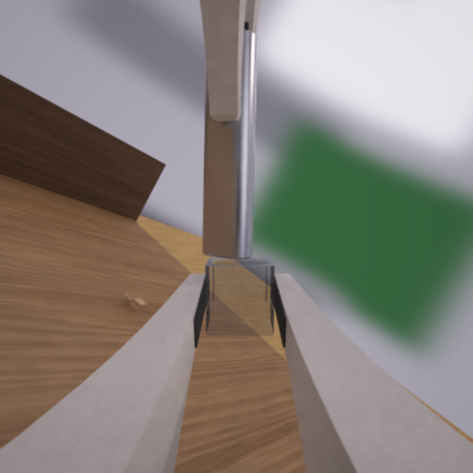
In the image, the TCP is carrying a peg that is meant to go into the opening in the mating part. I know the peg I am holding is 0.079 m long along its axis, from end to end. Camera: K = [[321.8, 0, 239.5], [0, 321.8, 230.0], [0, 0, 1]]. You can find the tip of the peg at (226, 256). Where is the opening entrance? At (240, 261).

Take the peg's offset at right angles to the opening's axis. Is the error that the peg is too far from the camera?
No
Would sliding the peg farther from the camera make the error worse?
No
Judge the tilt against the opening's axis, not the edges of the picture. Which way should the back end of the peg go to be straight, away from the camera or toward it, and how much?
Toward the camera, 3.3 degrees.
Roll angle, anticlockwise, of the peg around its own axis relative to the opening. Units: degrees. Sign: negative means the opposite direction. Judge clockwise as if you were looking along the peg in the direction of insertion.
-35.4
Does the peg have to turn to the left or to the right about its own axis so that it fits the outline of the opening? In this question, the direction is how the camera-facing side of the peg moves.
right
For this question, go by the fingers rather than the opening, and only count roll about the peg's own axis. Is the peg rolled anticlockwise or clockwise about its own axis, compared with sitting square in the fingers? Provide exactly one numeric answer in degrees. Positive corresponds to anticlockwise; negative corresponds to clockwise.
-26.6
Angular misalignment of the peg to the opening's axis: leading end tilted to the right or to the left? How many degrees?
1.4° left
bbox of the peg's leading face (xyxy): [204, 253, 249, 259]
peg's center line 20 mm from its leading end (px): (227, 203)
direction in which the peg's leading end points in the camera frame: [-0.02, 1.00, 0.06]
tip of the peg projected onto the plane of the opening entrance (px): (226, 264)
